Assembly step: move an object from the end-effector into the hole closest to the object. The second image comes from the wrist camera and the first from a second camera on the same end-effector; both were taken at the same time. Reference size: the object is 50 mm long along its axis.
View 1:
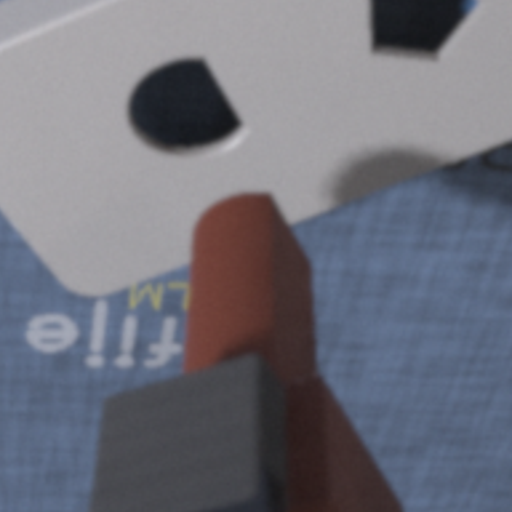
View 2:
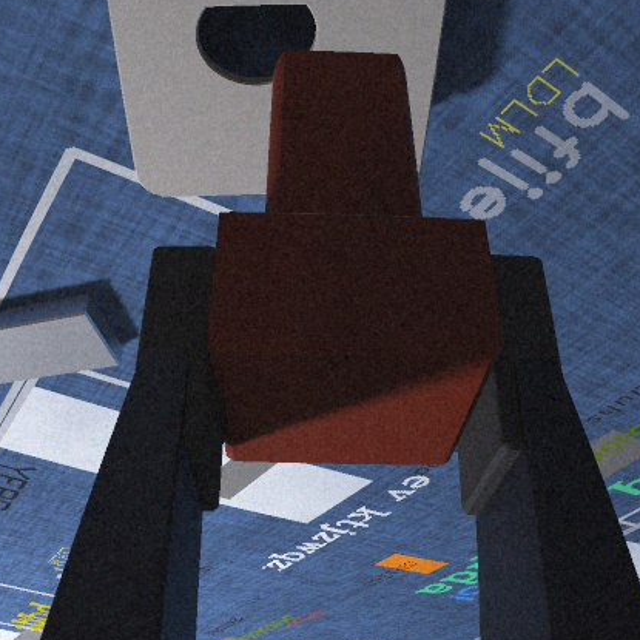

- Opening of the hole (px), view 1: [192, 109]
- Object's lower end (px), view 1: [257, 238]
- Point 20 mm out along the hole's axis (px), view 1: [202, 208]
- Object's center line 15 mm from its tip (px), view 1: [257, 325]
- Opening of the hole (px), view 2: [257, 35]
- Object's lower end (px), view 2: [339, 79]
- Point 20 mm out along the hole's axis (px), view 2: [258, 111]
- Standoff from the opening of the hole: 17.6 mm
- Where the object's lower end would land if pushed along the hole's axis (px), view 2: [329, 16]
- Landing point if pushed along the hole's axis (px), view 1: [244, 151]
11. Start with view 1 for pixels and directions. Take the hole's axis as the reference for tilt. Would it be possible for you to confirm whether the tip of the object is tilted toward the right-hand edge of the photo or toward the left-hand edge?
It is tilted toward the right-hand edge.
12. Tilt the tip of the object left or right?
Left
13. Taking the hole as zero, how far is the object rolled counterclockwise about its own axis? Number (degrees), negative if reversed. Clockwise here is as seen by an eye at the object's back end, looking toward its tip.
0
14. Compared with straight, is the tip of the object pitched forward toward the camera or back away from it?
The tip is pitched back away from the camera.
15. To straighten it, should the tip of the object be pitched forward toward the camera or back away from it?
The tip should be pitched forward toward the camera.
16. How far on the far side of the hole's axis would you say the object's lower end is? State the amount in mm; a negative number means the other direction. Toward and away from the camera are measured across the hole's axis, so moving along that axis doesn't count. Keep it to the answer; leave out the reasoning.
9.3
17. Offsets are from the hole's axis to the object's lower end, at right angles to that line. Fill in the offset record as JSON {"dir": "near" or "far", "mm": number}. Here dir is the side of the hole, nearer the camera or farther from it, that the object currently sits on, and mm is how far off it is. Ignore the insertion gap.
{"dir": "far", "mm": 9.3}
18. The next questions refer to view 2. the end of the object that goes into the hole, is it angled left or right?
right
